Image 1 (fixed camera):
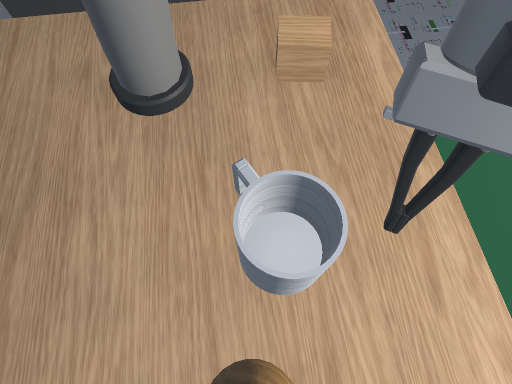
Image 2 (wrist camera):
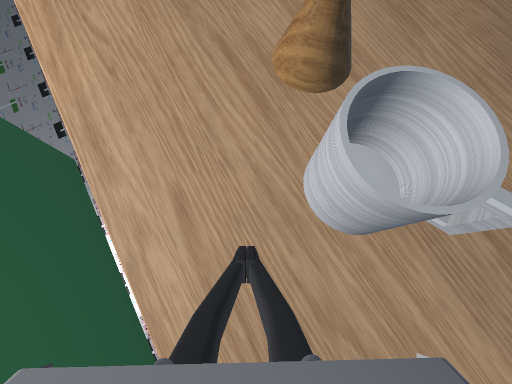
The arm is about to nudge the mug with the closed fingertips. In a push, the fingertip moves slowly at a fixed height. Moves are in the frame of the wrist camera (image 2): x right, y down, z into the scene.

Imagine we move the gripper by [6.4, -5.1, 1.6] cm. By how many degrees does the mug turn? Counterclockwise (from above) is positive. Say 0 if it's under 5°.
-14
